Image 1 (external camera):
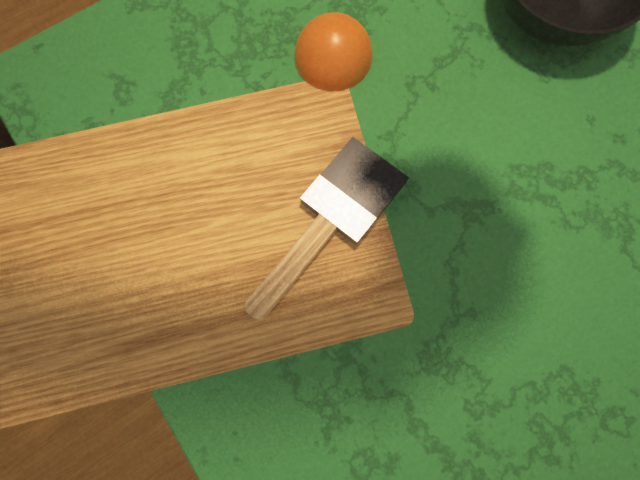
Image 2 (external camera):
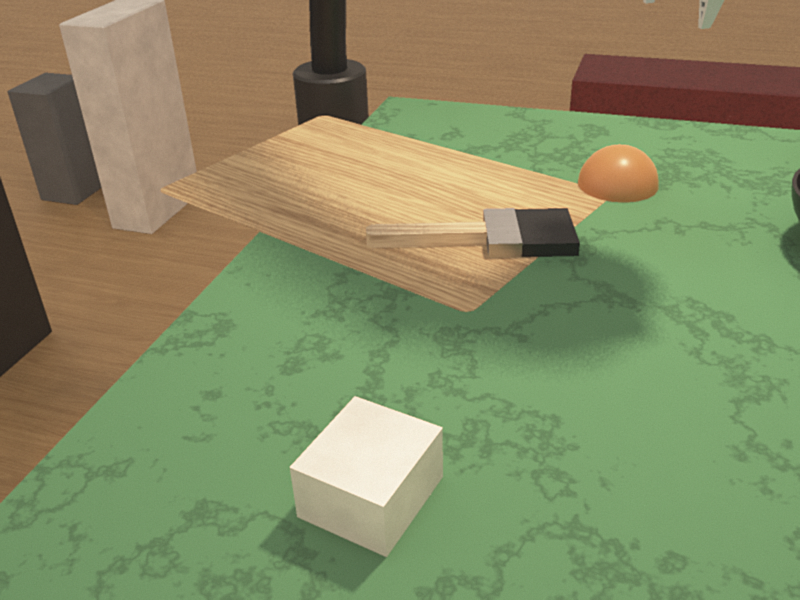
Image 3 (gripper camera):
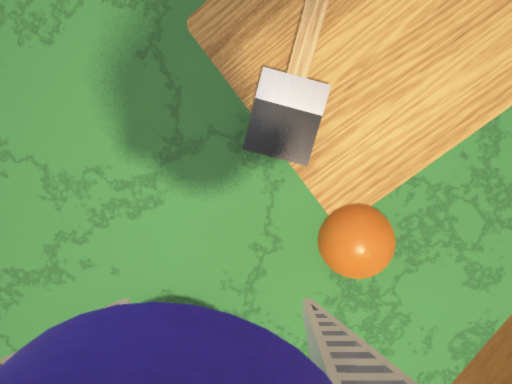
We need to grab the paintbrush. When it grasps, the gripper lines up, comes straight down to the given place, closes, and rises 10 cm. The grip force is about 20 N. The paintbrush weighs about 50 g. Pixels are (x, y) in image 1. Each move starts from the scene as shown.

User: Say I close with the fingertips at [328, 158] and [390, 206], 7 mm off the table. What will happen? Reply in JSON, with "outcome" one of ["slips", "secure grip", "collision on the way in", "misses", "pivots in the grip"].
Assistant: {"outcome": "secure grip"}

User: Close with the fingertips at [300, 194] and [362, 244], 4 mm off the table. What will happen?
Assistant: It's held firmly, and lifts cleanly.

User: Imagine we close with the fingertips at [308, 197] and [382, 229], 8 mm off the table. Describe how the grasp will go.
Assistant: A finger hits the paintbrush on the way in.

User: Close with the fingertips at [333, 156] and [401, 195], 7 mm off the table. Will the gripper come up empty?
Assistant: No

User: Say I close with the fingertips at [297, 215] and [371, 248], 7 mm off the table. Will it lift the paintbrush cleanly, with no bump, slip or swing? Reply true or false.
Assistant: true

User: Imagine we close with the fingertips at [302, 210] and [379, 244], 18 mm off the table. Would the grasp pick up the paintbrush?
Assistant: No

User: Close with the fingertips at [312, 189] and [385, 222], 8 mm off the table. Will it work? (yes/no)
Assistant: no

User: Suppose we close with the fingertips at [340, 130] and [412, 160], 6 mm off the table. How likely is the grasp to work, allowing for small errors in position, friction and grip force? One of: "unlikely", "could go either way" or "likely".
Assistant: unlikely
